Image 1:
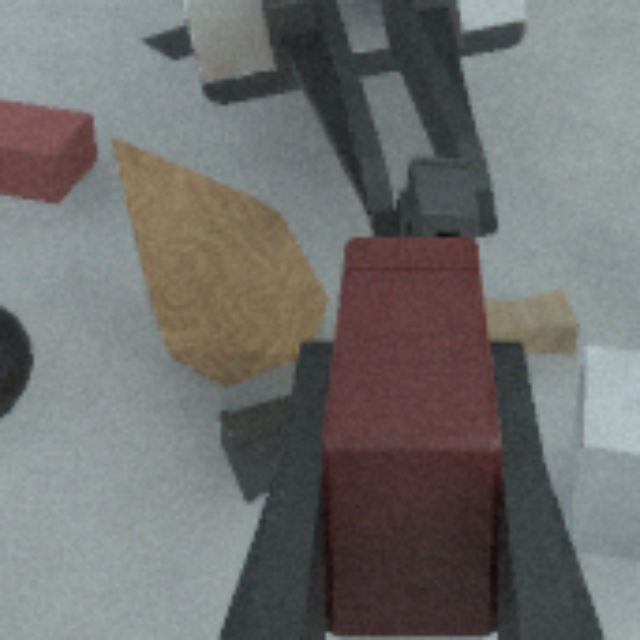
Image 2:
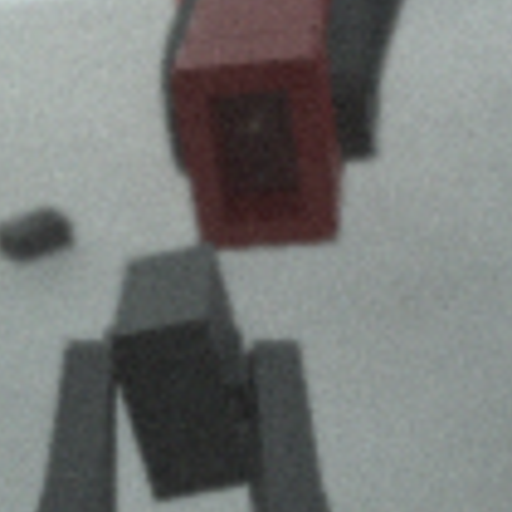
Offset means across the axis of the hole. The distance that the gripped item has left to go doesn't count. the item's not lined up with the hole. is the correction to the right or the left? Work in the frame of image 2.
to the right
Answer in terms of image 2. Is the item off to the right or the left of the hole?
It's off to the left.
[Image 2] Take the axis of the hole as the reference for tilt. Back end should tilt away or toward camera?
away
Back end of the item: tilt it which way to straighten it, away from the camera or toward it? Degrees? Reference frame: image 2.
Away from the camera, 5°
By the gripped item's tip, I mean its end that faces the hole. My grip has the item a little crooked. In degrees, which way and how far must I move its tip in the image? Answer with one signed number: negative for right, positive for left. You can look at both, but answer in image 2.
-4°
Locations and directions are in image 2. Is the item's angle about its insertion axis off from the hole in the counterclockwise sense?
Yes.
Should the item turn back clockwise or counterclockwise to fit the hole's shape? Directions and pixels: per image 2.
clockwise
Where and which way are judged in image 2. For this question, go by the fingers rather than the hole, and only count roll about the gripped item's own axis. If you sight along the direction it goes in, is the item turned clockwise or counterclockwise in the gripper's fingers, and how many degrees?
Counterclockwise, 15 degrees
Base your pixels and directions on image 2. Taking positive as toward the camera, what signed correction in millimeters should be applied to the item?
+6.0 mm
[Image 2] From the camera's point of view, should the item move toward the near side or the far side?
Toward the near side.
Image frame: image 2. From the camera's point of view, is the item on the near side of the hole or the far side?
The far side.
